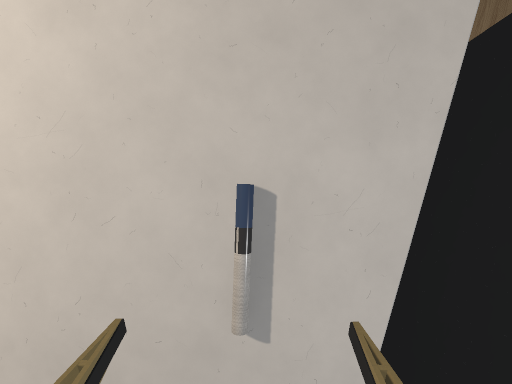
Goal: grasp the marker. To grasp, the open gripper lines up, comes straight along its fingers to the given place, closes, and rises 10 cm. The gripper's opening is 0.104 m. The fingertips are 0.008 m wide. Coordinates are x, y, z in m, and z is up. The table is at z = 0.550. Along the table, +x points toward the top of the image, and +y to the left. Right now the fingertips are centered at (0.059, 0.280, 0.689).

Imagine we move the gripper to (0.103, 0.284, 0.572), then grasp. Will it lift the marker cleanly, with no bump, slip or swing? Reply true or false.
false

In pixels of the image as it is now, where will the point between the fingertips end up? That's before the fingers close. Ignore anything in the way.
(243, 208)

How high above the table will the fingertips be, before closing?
0.022 m

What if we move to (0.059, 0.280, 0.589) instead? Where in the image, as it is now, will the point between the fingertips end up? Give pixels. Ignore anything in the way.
(246, 263)

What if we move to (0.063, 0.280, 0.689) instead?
(236, 318)
